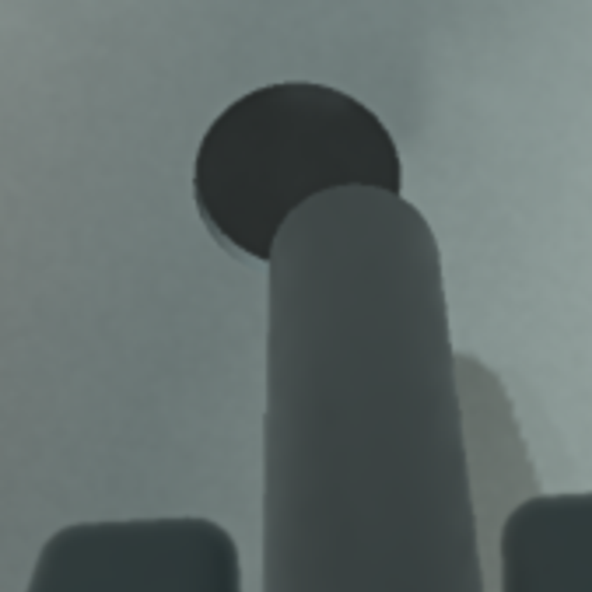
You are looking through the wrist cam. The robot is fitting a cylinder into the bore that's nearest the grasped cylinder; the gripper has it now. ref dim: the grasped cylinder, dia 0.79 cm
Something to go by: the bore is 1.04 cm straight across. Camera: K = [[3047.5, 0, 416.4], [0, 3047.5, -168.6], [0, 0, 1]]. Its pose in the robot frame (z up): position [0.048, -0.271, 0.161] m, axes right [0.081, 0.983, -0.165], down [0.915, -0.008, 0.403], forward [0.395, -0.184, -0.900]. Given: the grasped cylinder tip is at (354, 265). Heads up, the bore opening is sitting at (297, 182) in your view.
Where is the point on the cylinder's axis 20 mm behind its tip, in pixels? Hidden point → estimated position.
(364, 445)
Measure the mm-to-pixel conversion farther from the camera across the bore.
19.0
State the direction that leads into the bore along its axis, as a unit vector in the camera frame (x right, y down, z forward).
[0.00, -0.23, 0.97]
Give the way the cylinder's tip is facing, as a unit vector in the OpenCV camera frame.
[-0.04, -0.22, 0.97]
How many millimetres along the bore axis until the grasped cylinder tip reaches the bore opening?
12 mm
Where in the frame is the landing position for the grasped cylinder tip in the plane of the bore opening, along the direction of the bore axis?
(360, 180)
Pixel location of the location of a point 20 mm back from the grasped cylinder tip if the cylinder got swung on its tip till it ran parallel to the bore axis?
(341, 448)
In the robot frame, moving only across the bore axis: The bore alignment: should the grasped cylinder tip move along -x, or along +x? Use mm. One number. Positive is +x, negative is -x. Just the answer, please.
0
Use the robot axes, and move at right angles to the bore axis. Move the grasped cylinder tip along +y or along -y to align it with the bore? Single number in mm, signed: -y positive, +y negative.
3
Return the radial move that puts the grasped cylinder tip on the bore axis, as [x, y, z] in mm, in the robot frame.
[-0.2, -3.1, 0.5]
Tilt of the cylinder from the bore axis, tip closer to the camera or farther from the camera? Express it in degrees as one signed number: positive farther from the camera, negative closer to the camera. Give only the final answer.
1
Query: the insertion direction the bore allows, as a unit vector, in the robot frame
[0.18, -0.17, -0.97]
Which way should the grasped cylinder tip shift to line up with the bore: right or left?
Left
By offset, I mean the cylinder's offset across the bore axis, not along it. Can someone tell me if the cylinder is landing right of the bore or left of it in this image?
It's landing right of it.
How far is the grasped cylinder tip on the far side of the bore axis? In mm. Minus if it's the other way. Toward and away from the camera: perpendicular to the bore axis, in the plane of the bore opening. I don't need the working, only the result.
0
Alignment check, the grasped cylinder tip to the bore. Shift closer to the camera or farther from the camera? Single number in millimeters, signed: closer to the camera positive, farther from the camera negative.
0
